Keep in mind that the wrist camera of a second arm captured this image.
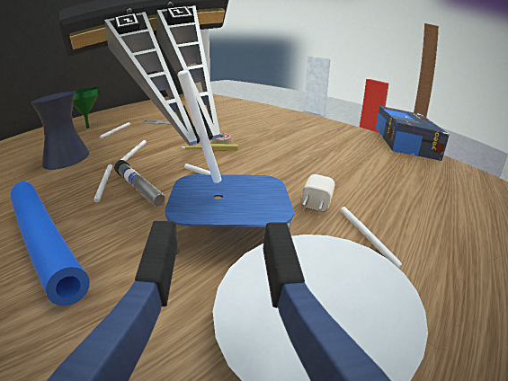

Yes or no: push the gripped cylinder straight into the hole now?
No. Swing the gripped cylinder's upper end 14.1° right and 9.4° to the far side, pivoting on its tip. Then push it straight in.
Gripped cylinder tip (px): [217, 181]
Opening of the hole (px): [217, 196]
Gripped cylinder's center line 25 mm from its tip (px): [207, 148]
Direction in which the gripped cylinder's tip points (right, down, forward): [0.23, 0.77, 0.60]
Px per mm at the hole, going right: 1.5
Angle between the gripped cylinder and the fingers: 55.8°
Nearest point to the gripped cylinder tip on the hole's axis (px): [217, 181]
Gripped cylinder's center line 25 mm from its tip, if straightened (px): [217, 144]
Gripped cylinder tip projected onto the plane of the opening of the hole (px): [217, 196]
